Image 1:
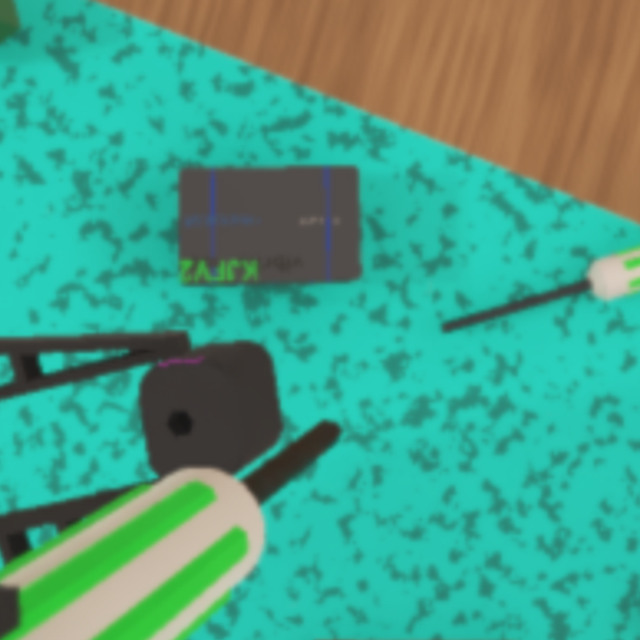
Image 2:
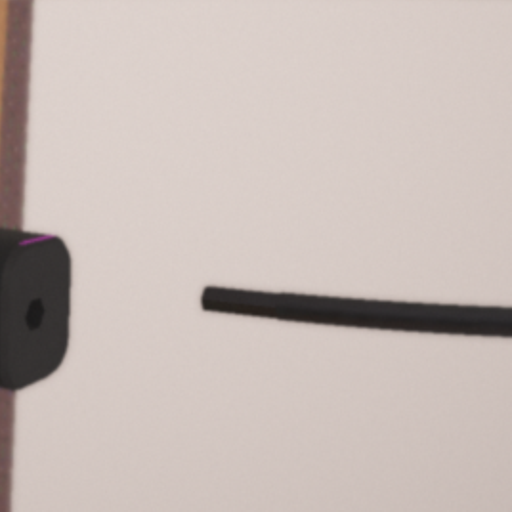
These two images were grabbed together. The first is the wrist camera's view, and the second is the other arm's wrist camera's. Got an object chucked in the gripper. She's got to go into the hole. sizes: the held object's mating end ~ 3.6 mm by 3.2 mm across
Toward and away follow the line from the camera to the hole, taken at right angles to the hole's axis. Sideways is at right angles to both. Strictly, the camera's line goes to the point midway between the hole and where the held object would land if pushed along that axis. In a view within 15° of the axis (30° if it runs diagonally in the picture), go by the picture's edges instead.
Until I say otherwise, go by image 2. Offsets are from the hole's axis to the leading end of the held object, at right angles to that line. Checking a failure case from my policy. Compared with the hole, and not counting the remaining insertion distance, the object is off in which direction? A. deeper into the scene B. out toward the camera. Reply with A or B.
A

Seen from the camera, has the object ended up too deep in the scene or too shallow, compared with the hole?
Too deep

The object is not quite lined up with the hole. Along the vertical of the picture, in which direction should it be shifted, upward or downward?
Downward
